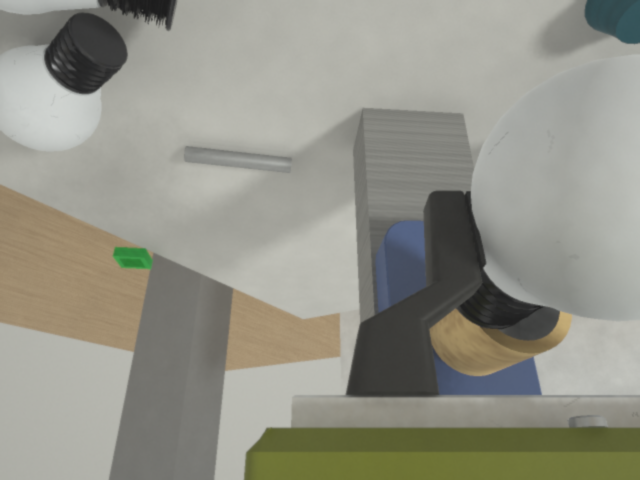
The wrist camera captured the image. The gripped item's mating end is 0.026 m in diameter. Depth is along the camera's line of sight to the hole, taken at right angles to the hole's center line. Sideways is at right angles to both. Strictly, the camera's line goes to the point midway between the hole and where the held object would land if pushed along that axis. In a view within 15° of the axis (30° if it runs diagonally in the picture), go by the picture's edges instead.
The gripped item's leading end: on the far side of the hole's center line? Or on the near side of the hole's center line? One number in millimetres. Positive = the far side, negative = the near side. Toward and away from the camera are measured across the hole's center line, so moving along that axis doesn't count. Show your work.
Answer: Leading end at (485, 290), hole at (518, 299)
Gap along the axis ≈ 2.7 mm
Pushed straight in, it lands at (482, 293)
Its miss has a component of 23.9 px to the near side
Scale that way ≈ 2.68 px/mm
Offset = 23.9 / 2.68 = 8.9 mm
So: -8.9

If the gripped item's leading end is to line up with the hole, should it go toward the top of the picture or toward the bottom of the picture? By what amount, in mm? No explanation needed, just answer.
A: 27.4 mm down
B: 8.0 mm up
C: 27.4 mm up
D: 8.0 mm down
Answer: D

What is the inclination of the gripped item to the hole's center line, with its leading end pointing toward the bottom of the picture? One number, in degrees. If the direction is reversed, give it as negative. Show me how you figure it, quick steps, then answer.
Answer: Leading end at (485, 290)
50 mm back along its center line: (584, 209)
If it were straight, that would be at (584, 209)
The difference has a component of 0.0 px toward the bottom of the picture
At about 4.99 px/mm, that's 0.0 / 4.99 = 0.0 mm
Its back end leans asin(0.0 / 50) = 0° that way
So: 0

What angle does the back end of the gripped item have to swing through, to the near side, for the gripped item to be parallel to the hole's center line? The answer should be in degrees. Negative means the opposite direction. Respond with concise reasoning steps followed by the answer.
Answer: Leading end at (485, 290)
50 mm back along its center line: (584, 209)
If it were straight, that would be at (584, 209)
The difference has a component of 0.0 px to the far side
At about 3.65 px/mm, that's 0.0 / 3.65 = 0.0 mm
Its back end leans asin(0.0 / 50) = 0° that way
So: 0
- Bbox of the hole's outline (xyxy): [477, 261, 559, 340]
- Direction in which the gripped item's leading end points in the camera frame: [-0.08, 0.45, 0.89]
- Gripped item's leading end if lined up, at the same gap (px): (522, 296)
